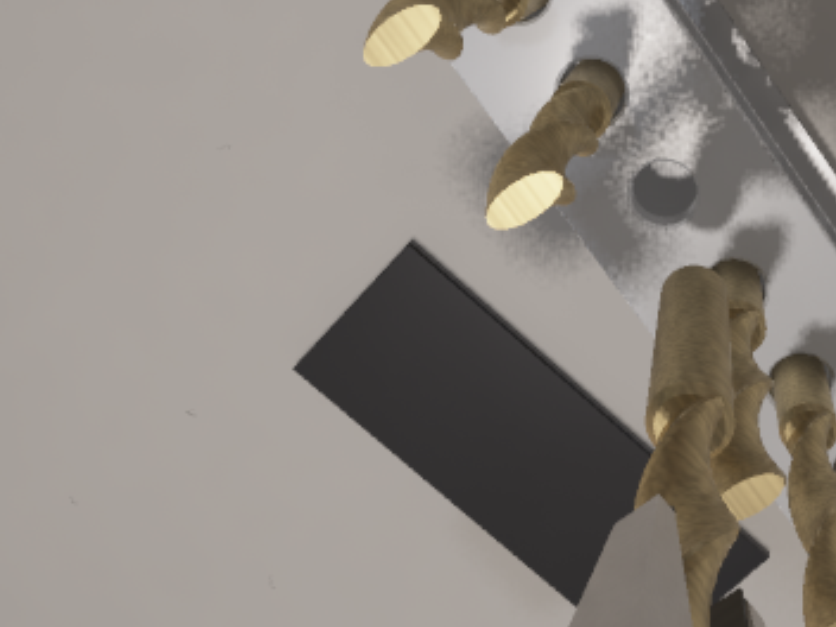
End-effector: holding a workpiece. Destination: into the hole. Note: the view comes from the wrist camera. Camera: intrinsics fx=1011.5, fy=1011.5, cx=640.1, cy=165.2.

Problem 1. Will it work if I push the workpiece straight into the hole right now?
Not yet. Move the workpiece 7 mm to the left and 7 mm toward the viewer. Then slide it straight in.
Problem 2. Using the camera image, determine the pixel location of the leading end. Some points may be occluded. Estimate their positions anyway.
(694, 294)
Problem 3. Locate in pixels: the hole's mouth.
(663, 194)
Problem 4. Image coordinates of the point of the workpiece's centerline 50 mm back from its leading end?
(688, 445)
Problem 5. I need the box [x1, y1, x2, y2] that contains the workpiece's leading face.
[667, 269, 721, 319]
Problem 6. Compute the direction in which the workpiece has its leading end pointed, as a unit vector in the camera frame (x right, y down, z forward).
[0.06, -0.25, 0.97]
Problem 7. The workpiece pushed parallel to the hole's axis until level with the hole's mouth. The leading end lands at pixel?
(696, 230)
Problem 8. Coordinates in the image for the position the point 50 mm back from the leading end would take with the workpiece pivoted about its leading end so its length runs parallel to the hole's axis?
(688, 445)
